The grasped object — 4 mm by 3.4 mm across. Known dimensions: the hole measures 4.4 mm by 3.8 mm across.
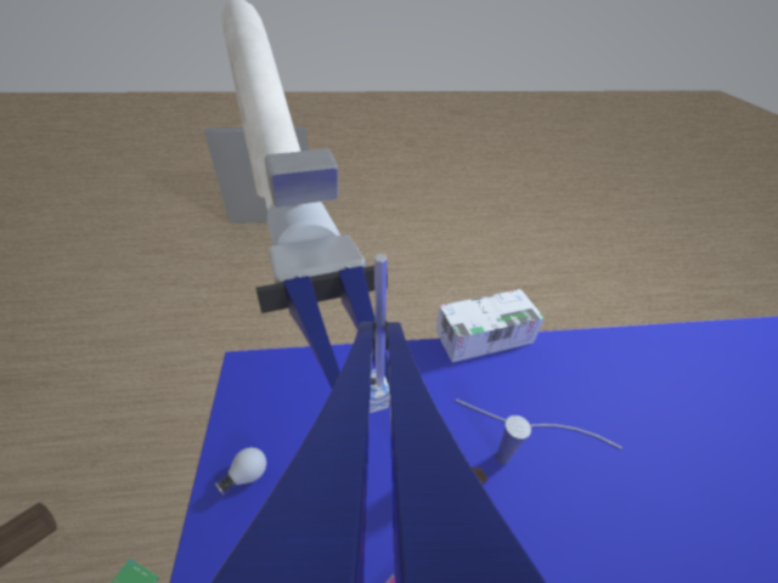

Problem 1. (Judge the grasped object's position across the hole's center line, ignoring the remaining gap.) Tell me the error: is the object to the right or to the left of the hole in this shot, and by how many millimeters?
To the right, 3.6 millimeters

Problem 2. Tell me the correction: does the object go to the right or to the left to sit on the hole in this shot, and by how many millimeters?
To the left, 3.6 millimeters

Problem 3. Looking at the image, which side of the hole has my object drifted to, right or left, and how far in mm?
Right, 3.6 mm

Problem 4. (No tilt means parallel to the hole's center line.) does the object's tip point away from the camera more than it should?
yes

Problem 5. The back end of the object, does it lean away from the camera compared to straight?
No

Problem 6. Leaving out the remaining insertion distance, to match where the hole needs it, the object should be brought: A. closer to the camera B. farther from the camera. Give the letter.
B

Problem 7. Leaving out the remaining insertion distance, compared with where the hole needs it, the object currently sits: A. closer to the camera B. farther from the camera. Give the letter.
A

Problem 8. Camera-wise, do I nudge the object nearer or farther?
farther

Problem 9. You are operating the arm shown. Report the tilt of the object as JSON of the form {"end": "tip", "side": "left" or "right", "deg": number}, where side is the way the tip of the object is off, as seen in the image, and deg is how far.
{"end": "tip", "side": "right", "deg": 3}

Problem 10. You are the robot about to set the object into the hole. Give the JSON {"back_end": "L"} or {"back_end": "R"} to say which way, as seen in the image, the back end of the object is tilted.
{"back_end": "L"}
